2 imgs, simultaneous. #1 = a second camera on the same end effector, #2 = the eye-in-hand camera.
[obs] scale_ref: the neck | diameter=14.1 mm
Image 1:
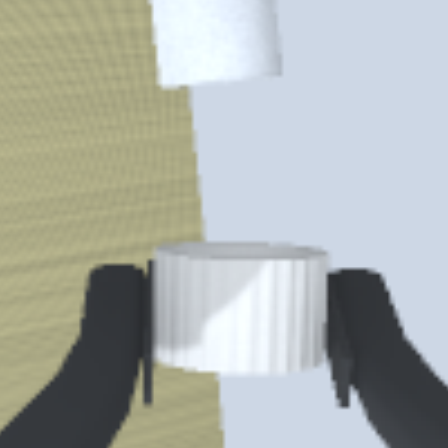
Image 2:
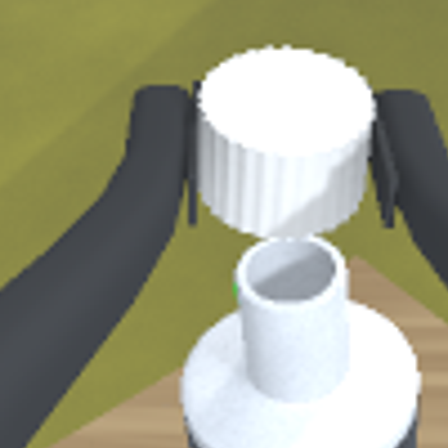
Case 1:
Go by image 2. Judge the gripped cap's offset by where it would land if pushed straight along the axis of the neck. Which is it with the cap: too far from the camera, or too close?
Too close to the camera, 4 mm.
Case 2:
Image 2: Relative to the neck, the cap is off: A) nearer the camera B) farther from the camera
A
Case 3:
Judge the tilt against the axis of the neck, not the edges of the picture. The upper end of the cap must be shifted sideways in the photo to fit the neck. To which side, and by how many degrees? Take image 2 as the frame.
Left, 7°
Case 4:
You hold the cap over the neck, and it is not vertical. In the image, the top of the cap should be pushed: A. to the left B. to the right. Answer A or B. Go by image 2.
A
